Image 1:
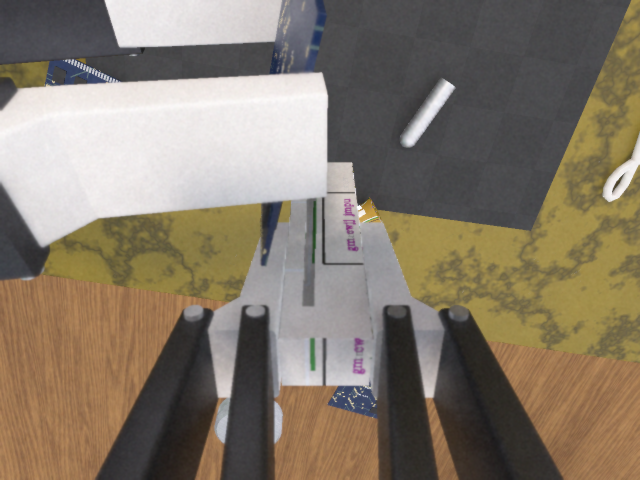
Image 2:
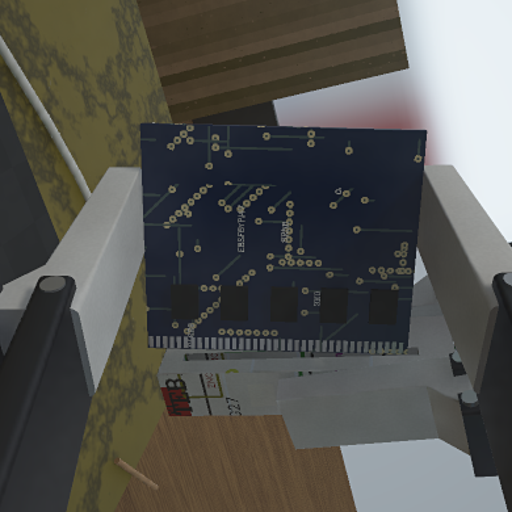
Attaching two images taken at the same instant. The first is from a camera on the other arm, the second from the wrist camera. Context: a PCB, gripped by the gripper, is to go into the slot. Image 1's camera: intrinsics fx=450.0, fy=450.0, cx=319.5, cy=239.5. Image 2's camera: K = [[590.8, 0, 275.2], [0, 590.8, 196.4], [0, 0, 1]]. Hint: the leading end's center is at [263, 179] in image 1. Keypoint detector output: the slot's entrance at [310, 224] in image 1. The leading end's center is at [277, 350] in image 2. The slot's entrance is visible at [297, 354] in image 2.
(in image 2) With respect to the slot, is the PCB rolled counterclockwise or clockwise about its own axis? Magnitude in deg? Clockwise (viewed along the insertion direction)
6 deg counterclockwise
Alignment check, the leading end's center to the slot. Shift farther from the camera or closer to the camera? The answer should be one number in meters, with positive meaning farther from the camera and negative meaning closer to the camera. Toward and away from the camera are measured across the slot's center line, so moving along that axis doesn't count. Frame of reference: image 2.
0.0143
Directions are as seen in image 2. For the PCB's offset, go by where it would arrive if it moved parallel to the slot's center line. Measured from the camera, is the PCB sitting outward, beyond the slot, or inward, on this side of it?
Inward
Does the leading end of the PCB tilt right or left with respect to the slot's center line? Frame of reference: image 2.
Left
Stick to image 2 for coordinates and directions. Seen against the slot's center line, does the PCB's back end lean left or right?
Right
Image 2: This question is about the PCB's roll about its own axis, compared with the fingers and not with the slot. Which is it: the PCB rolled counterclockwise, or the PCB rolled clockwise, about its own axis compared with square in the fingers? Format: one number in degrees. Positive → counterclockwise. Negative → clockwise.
-1
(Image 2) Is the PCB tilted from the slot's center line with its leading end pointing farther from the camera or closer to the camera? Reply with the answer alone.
Closer
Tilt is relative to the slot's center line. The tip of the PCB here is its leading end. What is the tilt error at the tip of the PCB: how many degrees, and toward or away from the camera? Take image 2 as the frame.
12° toward the camera
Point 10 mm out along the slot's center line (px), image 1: [310, 199]
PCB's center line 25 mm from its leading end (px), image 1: [276, 111]
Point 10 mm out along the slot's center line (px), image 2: [294, 330]
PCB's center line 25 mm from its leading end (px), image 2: [279, 269]
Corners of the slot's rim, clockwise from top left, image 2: [184, 353], [418, 347], [419, 354], [182, 360]
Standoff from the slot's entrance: 0.0159 m
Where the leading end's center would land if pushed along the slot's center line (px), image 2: [284, 389]
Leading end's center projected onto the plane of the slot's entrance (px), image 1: [267, 219]
